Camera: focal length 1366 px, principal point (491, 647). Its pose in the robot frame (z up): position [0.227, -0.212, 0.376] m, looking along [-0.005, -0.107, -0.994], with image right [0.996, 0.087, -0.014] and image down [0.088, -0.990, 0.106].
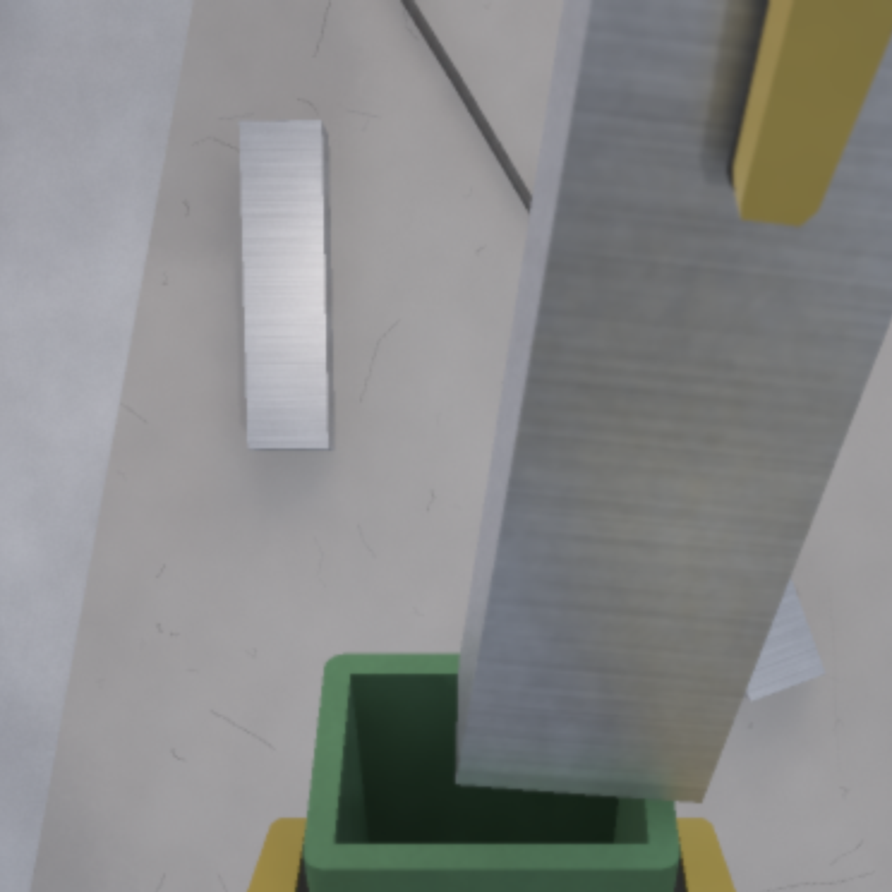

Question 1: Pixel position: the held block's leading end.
(576, 730)
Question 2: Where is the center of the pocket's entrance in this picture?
(491, 753)
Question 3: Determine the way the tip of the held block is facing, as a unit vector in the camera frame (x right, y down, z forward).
[-0.12, 0.68, 0.72]
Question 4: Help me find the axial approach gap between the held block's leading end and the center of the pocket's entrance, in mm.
3.3
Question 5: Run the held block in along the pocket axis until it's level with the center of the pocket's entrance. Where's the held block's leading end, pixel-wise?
(574, 754)
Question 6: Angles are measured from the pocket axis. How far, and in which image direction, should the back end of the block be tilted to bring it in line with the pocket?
7° to the left
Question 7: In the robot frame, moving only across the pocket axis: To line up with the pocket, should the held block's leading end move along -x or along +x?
-x
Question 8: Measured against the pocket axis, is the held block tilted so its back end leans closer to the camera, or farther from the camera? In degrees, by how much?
0°
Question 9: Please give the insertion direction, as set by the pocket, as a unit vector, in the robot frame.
[0.06, -0.76, -0.64]
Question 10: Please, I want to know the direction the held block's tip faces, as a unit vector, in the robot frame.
[-0.07, -0.76, -0.64]
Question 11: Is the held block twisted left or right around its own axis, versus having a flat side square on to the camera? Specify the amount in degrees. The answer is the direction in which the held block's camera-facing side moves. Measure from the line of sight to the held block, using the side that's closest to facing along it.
14° right
